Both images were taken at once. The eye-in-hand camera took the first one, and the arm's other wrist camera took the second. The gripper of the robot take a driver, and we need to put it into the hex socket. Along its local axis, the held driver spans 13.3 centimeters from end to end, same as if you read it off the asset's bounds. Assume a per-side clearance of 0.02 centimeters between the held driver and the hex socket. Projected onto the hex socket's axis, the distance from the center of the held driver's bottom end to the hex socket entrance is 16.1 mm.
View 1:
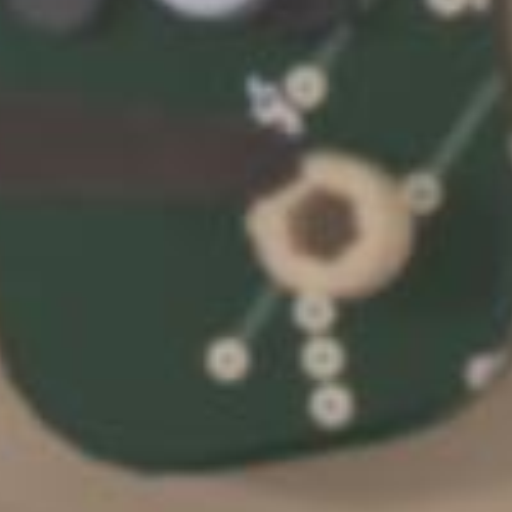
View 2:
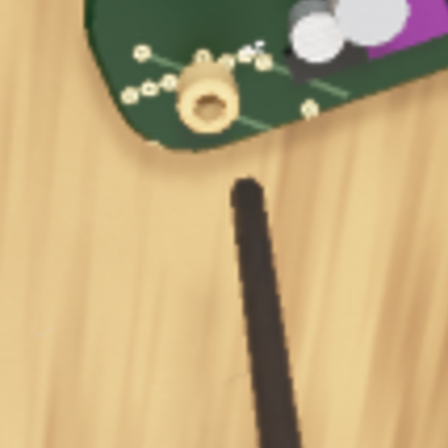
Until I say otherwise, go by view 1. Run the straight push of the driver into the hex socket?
No. Twist the driver 10 deg anticlockwise, as seen from its rear end. Shift the driver 1.0 mm to the left and 2.4 mm toward the bottom of the picture. Then guide it straight in.
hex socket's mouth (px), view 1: (322, 224)
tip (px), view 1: (272, 159)
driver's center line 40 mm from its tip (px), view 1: (35, 143)
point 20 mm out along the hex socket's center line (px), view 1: (230, 213)
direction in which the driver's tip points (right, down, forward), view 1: [0.14, 0.04, 0.99]
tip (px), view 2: (246, 188)
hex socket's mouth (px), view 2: (209, 108)
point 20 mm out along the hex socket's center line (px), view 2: (224, 205)
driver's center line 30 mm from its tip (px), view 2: (272, 383)
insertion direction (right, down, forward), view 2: [-0.14, -0.41, 0.90]
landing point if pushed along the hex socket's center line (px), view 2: (232, 112)
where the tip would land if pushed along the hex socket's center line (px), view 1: (343, 173)
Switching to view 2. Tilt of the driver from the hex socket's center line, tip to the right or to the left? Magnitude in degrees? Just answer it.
right, 1 deg
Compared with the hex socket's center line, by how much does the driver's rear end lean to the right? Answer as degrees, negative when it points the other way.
-1
